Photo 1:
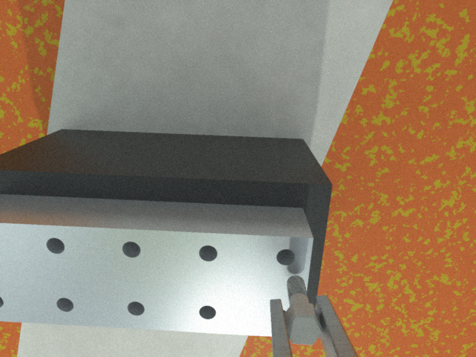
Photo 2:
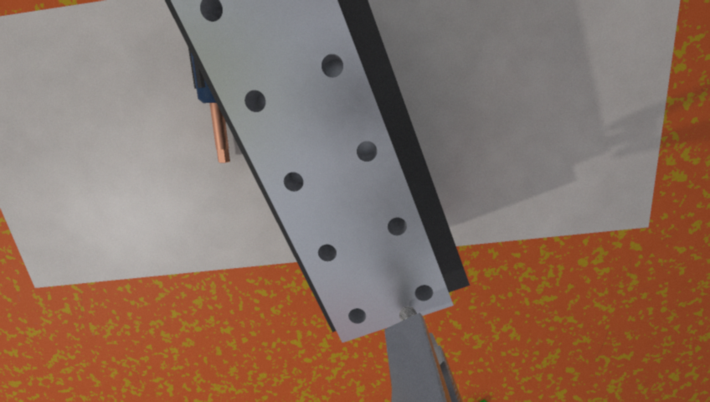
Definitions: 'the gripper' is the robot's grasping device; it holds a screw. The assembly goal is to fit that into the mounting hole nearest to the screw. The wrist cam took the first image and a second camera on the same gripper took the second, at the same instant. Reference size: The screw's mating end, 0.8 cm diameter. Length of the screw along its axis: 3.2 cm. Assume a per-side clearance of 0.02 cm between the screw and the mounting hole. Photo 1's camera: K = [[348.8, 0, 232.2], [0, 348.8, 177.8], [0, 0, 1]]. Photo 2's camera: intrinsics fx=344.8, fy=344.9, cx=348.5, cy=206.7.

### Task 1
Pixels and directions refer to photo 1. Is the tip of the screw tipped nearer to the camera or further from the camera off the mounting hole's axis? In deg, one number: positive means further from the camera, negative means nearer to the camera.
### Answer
+5
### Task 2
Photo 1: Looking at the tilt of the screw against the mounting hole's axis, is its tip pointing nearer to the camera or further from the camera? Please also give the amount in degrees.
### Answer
5° further
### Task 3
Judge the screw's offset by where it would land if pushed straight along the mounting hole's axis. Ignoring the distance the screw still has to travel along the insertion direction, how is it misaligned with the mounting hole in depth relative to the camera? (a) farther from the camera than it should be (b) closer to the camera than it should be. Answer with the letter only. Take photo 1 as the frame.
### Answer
a
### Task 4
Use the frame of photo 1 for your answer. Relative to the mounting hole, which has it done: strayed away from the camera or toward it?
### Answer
away
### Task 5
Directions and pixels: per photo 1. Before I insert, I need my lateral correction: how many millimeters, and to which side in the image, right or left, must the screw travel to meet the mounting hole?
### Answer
2.0 mm, left
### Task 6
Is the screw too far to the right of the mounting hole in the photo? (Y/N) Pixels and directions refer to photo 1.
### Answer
Y
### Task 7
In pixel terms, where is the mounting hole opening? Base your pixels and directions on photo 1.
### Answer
(285, 257)
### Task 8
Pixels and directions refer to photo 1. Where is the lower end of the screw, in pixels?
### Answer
(295, 282)
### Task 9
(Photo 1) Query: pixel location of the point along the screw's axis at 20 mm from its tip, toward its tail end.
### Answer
(300, 310)
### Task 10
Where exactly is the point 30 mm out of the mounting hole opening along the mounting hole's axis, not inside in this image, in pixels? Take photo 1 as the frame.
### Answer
(294, 303)
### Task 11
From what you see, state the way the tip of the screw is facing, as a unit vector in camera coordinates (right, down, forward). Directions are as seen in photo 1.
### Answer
[0.08, -0.25, 0.96]
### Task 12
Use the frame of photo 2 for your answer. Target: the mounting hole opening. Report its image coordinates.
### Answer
(423, 293)
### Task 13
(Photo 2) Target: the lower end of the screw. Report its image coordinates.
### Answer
(407, 313)
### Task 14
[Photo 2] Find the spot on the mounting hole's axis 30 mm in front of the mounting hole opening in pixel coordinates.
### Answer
(438, 336)
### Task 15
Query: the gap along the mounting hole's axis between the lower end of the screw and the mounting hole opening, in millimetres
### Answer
4.1
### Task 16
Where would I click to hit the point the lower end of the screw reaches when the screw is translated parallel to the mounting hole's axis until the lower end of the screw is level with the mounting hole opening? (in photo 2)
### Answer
(406, 308)
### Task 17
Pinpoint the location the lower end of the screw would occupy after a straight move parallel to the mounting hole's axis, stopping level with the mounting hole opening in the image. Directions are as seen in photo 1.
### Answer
(294, 277)
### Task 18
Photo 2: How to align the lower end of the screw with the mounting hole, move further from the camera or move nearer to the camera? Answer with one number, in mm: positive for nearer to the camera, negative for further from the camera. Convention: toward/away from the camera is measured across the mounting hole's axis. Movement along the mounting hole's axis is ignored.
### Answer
+5.7
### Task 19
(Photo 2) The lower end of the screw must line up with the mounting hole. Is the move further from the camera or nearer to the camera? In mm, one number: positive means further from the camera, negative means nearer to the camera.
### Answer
-5.7
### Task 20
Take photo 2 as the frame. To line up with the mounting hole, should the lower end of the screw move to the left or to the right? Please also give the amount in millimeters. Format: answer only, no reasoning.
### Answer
9.6 mm right
